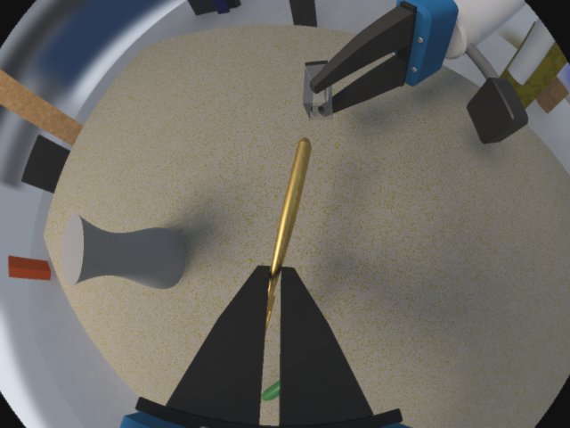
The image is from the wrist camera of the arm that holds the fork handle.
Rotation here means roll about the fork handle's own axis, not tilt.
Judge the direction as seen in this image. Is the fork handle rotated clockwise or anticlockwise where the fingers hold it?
Anticlockwise
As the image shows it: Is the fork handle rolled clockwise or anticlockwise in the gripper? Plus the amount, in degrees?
Anticlockwise, 24 degrees
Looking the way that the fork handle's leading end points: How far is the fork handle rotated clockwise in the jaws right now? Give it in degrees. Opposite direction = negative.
-24
